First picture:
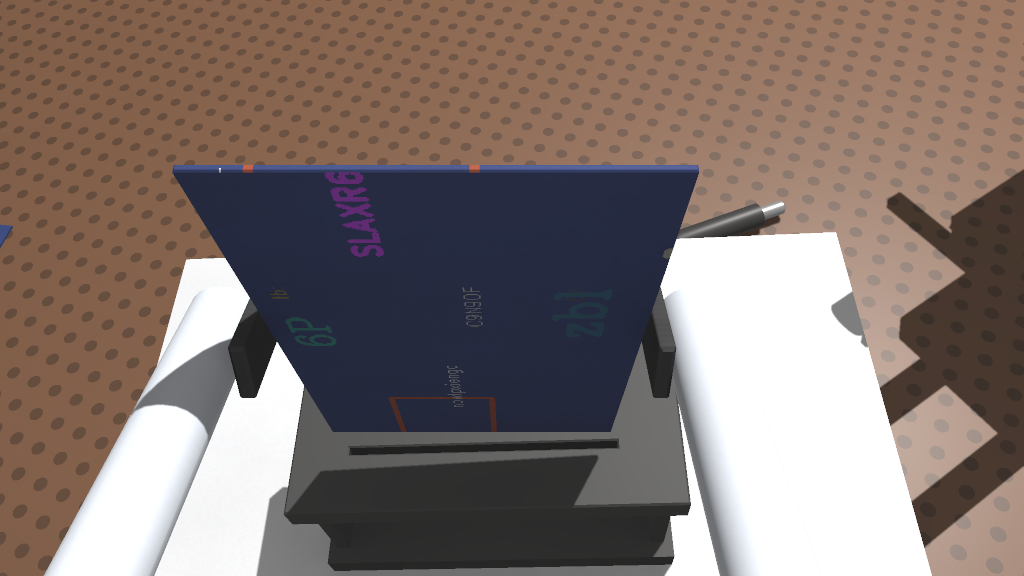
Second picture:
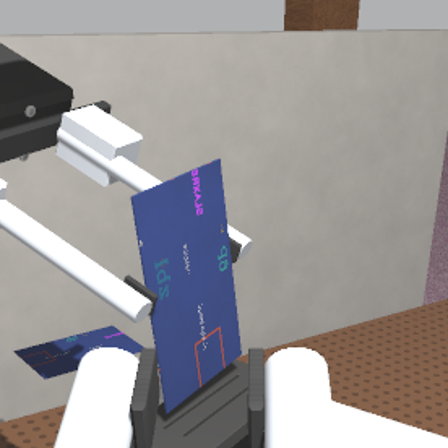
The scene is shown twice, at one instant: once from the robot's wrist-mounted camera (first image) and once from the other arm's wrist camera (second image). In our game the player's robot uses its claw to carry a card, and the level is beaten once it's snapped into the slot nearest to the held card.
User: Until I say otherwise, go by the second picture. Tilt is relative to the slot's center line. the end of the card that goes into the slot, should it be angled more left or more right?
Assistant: left
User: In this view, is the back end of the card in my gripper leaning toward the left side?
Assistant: Yes
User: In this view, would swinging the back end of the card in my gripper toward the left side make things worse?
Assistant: Yes
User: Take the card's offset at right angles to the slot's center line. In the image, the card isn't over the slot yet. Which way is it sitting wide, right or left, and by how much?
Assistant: Right, 0.9 mm
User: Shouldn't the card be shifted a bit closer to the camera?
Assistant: Yes
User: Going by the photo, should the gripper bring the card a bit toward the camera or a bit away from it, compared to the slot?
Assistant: A bit toward the camera, 0.8 mm.
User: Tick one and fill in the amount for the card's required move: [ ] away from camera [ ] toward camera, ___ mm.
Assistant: Toward camera, 0.8 mm
